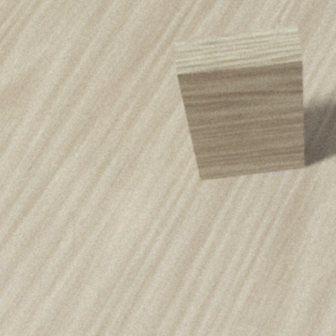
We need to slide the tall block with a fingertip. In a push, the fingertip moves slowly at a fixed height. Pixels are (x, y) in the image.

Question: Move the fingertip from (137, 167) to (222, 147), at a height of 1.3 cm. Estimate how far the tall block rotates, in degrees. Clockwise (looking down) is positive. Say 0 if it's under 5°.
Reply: 0
